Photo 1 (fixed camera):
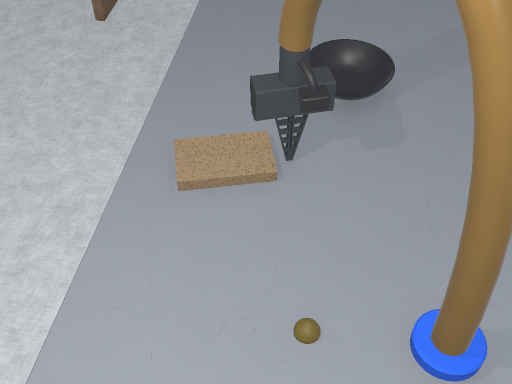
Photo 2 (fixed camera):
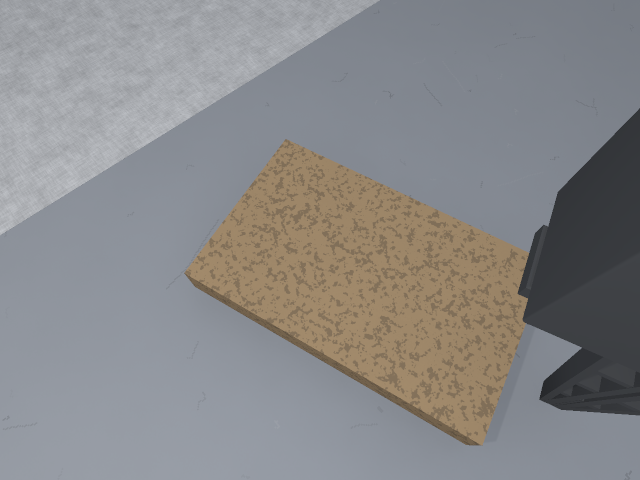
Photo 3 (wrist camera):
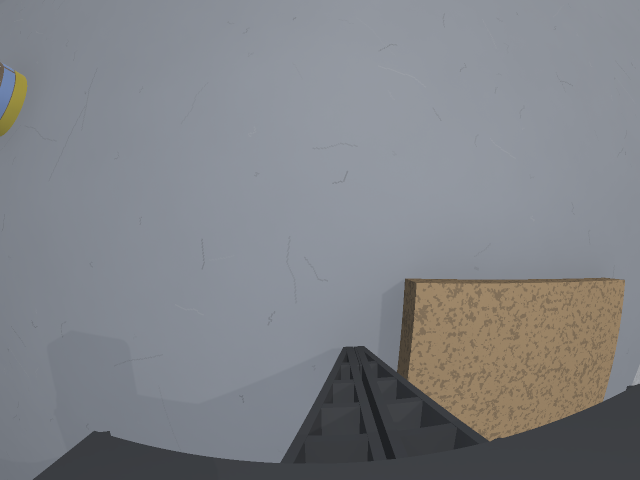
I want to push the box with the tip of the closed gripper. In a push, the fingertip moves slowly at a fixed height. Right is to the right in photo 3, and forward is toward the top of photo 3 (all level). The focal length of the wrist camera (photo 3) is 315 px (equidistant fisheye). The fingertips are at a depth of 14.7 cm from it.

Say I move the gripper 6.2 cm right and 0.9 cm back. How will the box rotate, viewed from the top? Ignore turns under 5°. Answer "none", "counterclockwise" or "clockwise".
none

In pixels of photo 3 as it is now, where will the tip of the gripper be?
(467, 362)

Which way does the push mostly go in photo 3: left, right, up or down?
right

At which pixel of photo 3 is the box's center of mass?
(526, 362)

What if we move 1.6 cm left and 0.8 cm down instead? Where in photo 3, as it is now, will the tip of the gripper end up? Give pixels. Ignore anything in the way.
(321, 350)

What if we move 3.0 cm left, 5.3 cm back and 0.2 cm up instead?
(293, 444)
